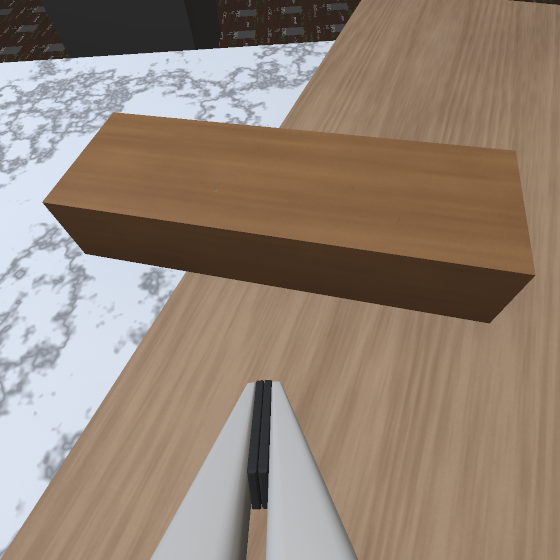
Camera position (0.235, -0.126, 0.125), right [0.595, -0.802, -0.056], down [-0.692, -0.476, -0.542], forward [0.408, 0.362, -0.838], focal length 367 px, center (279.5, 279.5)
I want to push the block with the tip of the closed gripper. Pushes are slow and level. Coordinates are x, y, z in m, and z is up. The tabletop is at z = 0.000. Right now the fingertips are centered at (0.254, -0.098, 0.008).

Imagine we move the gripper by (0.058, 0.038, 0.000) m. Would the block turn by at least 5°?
No.
